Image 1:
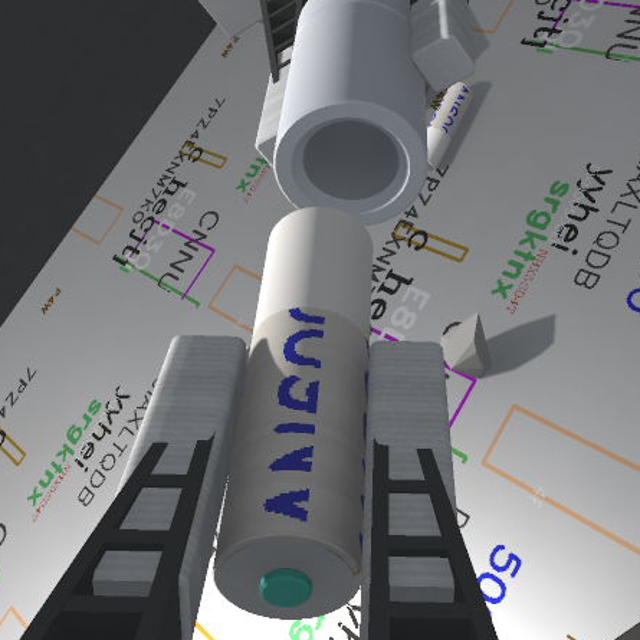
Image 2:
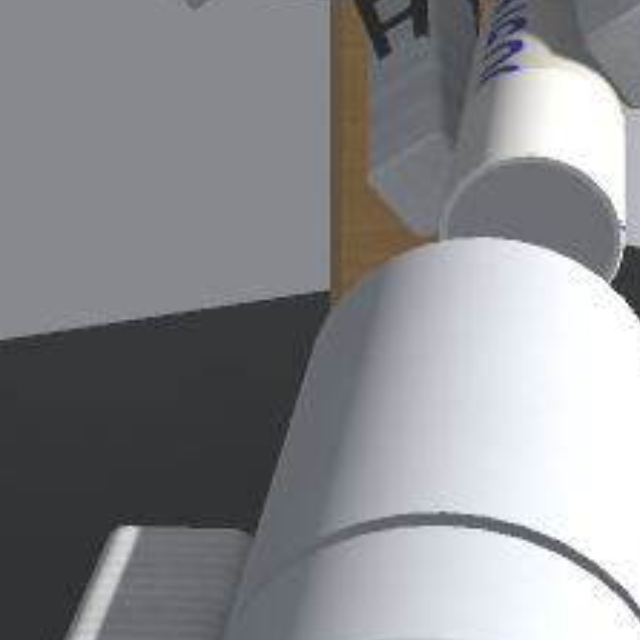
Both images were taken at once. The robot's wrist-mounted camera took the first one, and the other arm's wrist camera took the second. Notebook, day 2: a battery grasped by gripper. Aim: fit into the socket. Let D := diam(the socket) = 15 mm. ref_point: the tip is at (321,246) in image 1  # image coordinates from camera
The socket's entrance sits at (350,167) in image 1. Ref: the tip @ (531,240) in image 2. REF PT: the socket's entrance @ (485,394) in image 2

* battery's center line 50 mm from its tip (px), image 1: (286,581)
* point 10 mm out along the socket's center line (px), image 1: (347,207)
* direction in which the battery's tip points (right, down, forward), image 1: [-0.01, -0.57, 0.82]
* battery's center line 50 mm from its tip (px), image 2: (552,32)
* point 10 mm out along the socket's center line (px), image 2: (494,327)
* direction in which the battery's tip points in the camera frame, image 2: [0.01, 0.39, -0.92]
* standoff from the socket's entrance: 0.020 m
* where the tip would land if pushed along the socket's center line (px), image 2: (518,363)
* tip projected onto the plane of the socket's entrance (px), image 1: (329,163)
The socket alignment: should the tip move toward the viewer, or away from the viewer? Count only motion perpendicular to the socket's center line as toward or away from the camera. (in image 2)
away
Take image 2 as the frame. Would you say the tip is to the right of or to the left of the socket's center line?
right
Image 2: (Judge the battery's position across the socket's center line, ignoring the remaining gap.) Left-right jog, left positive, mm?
2 mm
